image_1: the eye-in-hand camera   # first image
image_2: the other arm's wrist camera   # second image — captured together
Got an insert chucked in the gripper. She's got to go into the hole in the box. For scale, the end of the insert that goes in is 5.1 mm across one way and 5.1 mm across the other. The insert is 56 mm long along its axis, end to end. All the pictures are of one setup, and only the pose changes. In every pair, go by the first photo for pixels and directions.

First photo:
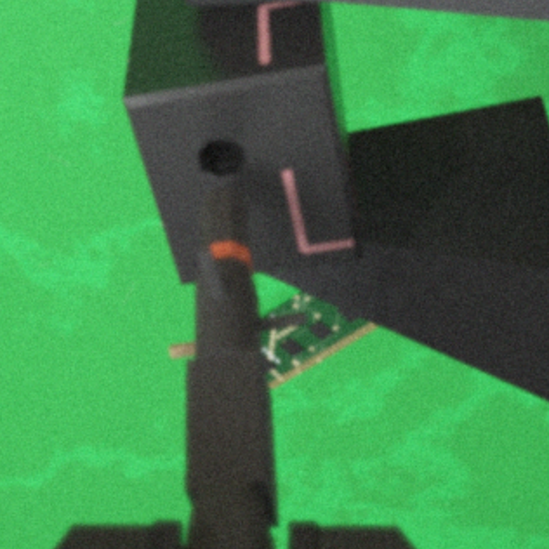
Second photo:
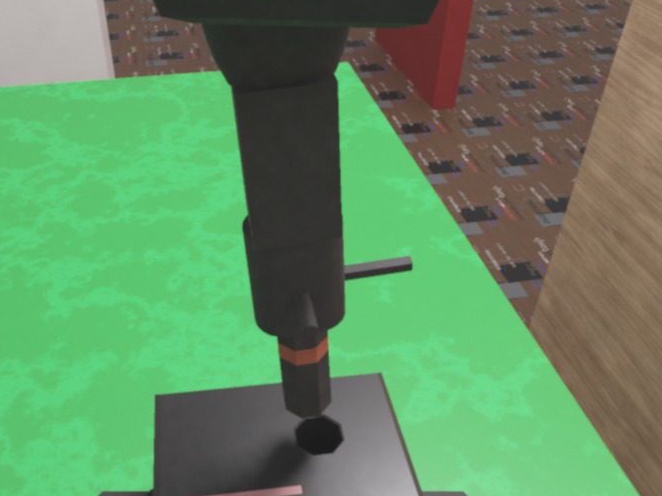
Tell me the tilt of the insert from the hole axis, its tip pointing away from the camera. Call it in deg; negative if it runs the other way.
-4
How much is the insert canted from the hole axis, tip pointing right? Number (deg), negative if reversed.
-2
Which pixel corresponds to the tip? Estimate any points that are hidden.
[225, 204]
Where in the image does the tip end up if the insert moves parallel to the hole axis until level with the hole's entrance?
[225, 169]

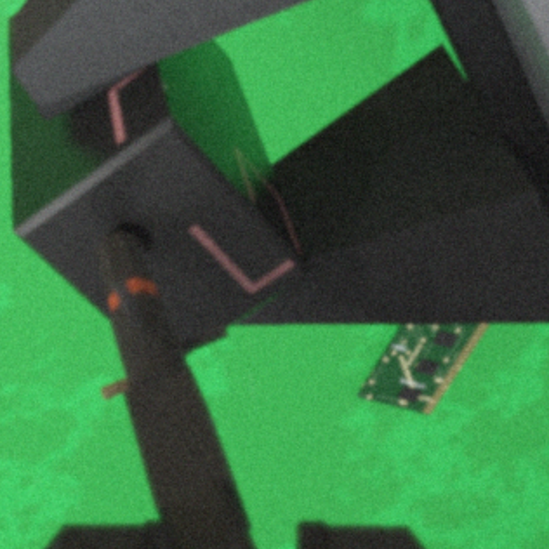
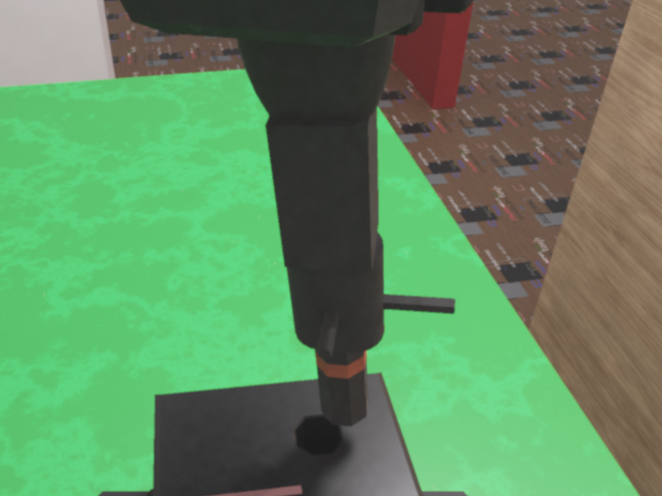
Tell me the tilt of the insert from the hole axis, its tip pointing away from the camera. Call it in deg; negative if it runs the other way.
-4
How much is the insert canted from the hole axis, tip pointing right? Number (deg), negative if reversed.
-6
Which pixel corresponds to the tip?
[118, 249]
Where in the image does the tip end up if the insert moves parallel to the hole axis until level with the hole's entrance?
[115, 228]
